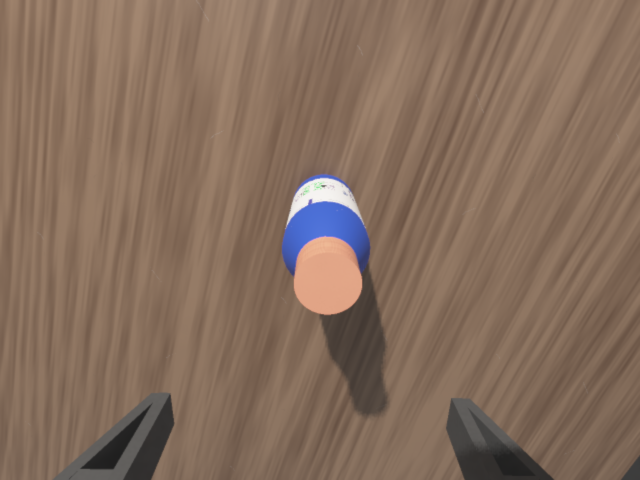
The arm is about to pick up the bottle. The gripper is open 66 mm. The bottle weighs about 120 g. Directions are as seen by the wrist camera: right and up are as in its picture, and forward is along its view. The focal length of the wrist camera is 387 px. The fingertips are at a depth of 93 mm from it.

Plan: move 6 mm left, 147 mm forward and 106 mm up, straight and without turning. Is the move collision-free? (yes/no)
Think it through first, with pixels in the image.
Path of the gripper's tip: (311, 411) to (307, 134)
Height above the table: 198 mm to 24 mm
Nothing is in the way.
Answer: yes

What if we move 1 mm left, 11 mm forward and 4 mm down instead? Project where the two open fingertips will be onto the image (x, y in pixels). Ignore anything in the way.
(185, 404) and (433, 408)

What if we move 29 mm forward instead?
(208, 368) and (417, 371)
